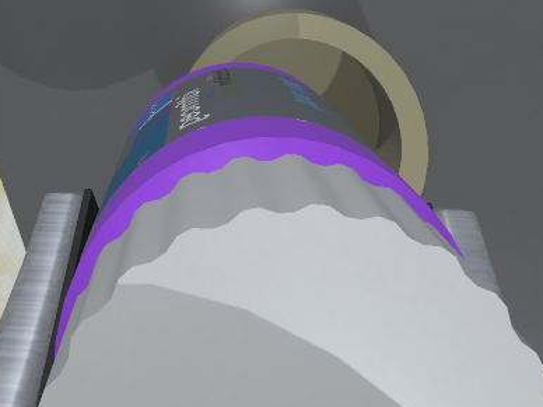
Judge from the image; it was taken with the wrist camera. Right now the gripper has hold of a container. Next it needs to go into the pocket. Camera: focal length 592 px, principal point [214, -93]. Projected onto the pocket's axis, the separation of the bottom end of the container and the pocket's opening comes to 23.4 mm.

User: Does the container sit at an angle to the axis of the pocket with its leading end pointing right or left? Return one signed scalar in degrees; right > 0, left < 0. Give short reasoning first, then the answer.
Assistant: Leading end at [237, 181]
50 mm back along its center line: [277, 376]
If it were straight, that would be at [220, 362]
The difference has a component of 56.5 px right
At about 10.86 px/mm, that's 56.5 / 10.86 = 5.2 mm
Its tail end leans asin(5.2 / 50) = 6° that way, so its leading end points left
=> -6
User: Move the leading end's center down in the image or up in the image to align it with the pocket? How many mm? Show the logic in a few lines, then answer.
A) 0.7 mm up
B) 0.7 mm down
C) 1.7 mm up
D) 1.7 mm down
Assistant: Leading end at [237, 181], pocket at [296, 143]
Gap along the axis ≈ 23.4 mm
Pushed straight in, it lands at [240, 145]
Its miss has a component of 3.2 px down in the image
Scale that way ≈ 4.85 px/mm
Offset = 3.2 / 4.85 = 0.7 mm
=> A
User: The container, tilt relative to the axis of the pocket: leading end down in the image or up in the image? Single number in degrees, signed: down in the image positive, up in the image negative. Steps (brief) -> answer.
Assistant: Leading end at [237, 181]
50 mm back along its center line: [277, 376]
If it were straight, that would be at [220, 362]
The difference has a component of 13.6 px down in the image
At about 11.79 px/mm, that's 13.6 / 11.79 = 1.2 mm
Its tail end leans asin(1.2 / 50) = 1° that way, so its leading end points up in the image
=> -1
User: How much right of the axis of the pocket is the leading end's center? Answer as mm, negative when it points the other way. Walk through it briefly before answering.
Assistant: Leading end at [237, 181], pocket at [296, 143]
Gap along the axis ≈ 23.4 mm
Pushed straight in, it lands at [240, 145]
Its miss has a component of 56.1 px left
Scale that way ≈ 4.68 px/mm
Offset = 56.1 / 4.68 = 12.0 mm
=> -12.0
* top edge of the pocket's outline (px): [295, 38]
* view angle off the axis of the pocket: 15°
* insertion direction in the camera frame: [0.07, 0.12, 0.99]
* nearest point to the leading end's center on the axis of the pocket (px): [306, 179]
